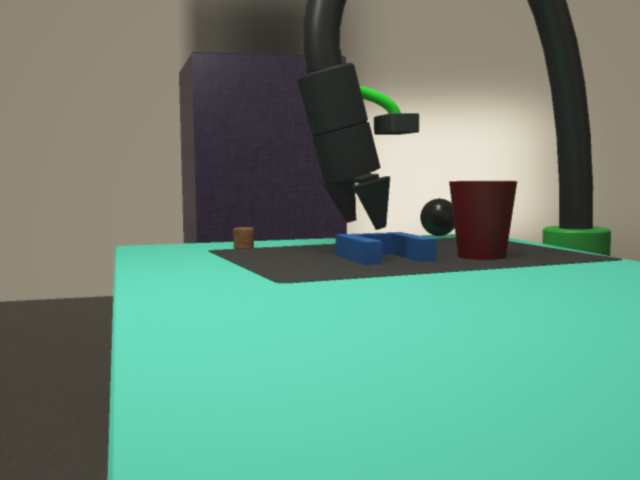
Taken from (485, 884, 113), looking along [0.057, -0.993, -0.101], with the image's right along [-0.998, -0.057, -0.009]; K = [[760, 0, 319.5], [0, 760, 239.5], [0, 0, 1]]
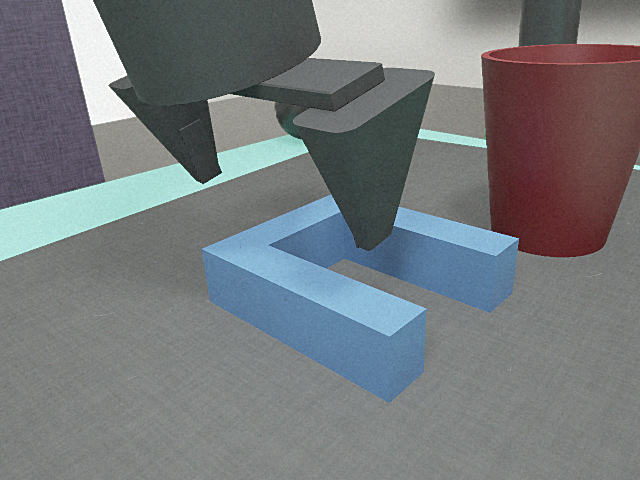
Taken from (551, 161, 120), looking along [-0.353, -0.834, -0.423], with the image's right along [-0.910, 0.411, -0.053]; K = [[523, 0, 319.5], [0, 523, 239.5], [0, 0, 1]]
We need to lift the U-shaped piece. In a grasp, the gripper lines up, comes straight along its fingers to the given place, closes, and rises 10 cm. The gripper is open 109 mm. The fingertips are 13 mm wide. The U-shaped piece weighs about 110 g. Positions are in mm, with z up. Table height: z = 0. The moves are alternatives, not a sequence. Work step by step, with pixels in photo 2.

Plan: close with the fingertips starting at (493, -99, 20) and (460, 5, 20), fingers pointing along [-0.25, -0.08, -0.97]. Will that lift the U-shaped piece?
Open fingertips: (228, 207) and (380, 273)
Their height above the table: 20 mm
Way in: clear.
The fingers overlap it by 8 mm from their tips.
Width at the pads: 20 mm
Once gripped, the pads press on it head-on.
Weight: about 110 g
Center of mass: (344, 266)
The pads can hold that.
Answer: Yes.

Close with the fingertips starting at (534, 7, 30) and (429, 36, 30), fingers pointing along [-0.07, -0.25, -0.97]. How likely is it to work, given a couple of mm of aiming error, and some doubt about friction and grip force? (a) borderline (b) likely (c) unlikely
Open fingertips: (188, 303) and (500, 264)
Their height above the table: 30 mm
Way in: clear.
Between the pads: nothing. They close 3 mm short of it.
Answer: c

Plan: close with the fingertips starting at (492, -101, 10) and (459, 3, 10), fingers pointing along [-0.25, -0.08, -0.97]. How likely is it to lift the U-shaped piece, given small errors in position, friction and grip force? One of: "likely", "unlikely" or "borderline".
Open fingertips: (231, 222) and (380, 293)
Their height above the table: 10 mm
Way in: clear.
The fingers overlap it by 18 mm from their tips.
Width at the pads: 20 mm
Once gripped, the pads press on it head-on.
Weight: about 110 g
Center of mass: (344, 266)
The pads can hold that.
Answer: likely

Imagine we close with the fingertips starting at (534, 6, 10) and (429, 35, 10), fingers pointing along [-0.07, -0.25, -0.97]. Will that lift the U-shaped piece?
Open fingertips: (198, 352) and (495, 311)
Their height above the table: 10 mm
Way in: clear.
The fingers overlap it by 18 mm from their tips.
Width at the pads: 39 mm
Once gripped, the pads press on it head-on.
Weight: about 110 g
Center of mass: (344, 266)
The pads can hold that.
Answer: Yes

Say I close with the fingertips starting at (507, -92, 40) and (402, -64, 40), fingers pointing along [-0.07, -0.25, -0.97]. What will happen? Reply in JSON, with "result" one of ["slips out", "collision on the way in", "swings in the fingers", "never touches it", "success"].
Open fingertips: (199, 178) and (410, 157)
Their height above the table: 40 mm
Way in: clear.
Between the pads: nothing. They close 13 mm short of it.
Answer: {"result": "never touches it"}

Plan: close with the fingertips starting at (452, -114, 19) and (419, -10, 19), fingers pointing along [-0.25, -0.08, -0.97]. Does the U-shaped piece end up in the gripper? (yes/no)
Open fingertips: (290, 186) and (445, 239)
Their height above the table: 19 mm
Way in: a finger hits the U-shaped piece at (435, 232).
Answer: no

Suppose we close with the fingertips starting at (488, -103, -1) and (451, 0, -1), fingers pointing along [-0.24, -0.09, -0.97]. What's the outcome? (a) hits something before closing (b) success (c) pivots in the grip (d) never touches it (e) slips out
Open fingertips: (239, 237) and (393, 306)
Their height above the table: -1 mm
Way in: a finger hits the table at (384, 312).
Answer: a
